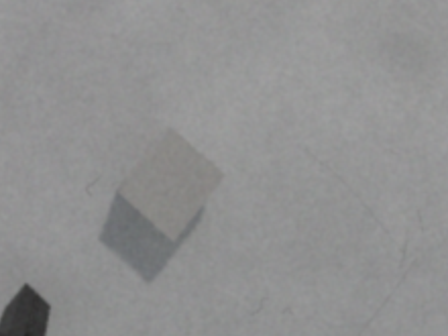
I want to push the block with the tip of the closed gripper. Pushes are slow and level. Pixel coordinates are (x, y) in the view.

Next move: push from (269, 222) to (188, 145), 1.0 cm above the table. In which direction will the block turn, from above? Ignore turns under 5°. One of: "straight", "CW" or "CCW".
CCW
